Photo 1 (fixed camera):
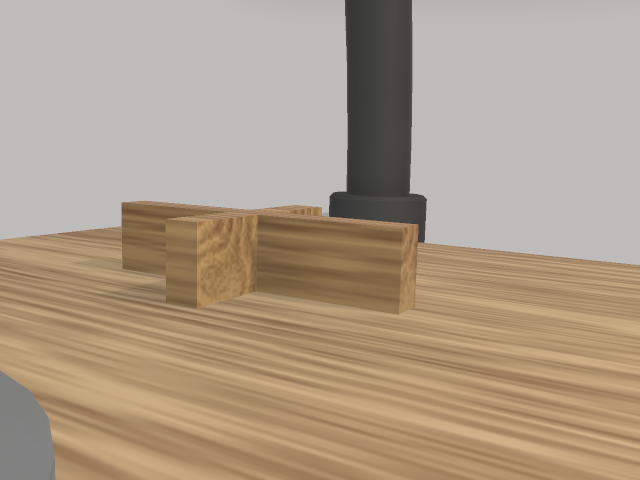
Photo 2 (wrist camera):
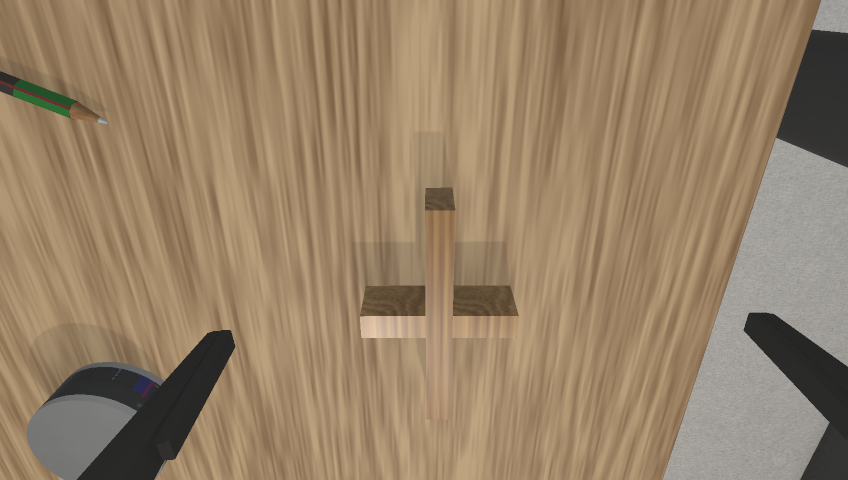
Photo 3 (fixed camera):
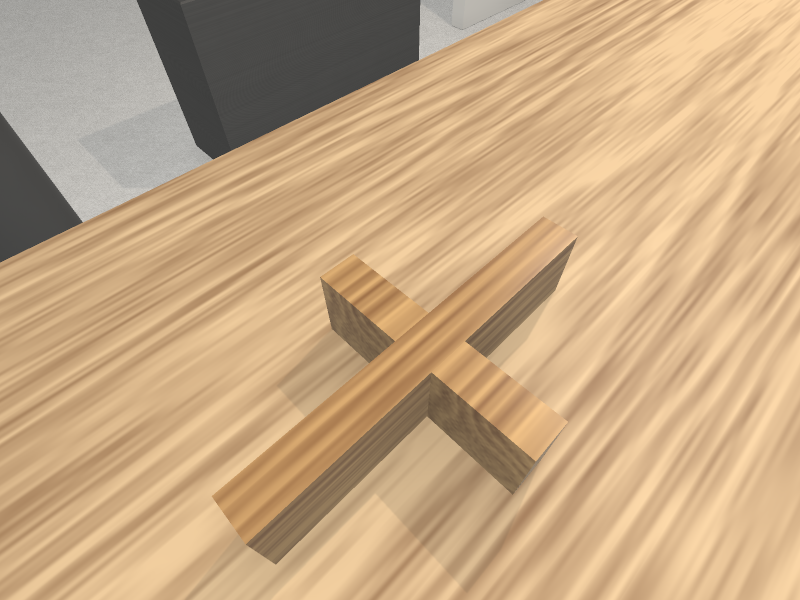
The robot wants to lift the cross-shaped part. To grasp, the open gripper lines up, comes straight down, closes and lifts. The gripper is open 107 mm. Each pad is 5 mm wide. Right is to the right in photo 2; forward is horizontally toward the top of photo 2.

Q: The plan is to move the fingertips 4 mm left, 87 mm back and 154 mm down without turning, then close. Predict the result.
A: It's held firmly, and lifts cleanly.

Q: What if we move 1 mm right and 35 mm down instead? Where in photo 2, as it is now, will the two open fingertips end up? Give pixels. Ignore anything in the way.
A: (282, 258) and (675, 244)

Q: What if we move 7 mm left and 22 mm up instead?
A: (148, 417) and (777, 399)
